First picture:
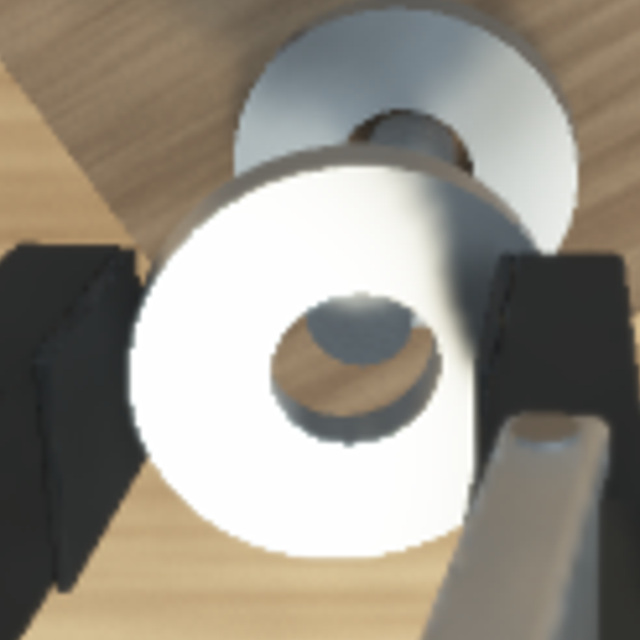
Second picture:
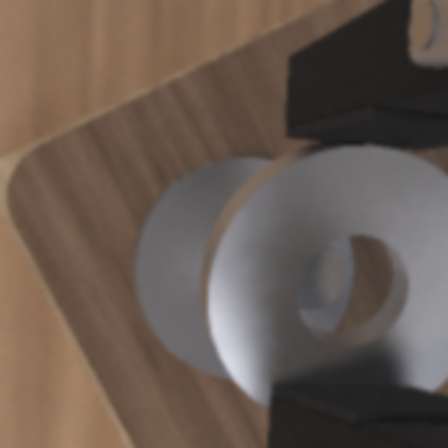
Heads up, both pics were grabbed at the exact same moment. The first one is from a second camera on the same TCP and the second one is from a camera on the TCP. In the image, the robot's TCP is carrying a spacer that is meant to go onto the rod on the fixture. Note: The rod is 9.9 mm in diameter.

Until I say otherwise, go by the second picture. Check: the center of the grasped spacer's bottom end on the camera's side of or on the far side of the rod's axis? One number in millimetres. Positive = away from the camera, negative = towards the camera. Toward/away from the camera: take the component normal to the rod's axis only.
1.6

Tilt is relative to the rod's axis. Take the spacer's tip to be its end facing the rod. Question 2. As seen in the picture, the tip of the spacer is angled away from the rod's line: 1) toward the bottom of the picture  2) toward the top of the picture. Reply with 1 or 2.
2

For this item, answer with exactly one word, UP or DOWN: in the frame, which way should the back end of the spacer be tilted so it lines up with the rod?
UP
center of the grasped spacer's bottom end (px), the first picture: (349, 341)
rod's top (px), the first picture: (359, 318)
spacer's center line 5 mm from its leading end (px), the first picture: (355, 367)
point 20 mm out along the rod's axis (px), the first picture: (324, 426)
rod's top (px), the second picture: (310, 274)
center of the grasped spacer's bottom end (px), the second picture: (339, 279)
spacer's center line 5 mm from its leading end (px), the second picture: (351, 290)
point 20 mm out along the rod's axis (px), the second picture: (360, 278)
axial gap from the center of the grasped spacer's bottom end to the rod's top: 7.7 mm
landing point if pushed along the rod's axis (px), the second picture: (321, 277)
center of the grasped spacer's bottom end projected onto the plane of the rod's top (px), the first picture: (361, 302)
